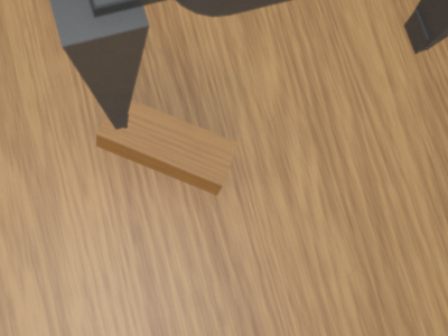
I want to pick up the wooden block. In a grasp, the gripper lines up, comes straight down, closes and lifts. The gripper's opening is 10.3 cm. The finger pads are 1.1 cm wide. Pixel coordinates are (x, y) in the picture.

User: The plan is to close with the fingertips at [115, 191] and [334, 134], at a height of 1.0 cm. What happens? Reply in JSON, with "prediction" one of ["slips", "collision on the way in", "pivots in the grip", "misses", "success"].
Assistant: {"prediction": "slips"}
